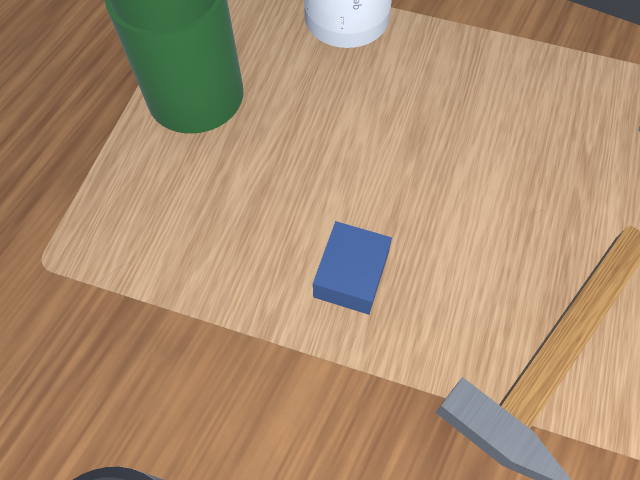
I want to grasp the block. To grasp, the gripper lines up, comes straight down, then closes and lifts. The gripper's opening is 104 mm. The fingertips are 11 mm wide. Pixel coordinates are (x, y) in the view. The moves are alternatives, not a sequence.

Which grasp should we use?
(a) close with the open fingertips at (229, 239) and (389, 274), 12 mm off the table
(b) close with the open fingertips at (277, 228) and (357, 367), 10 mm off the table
(a)
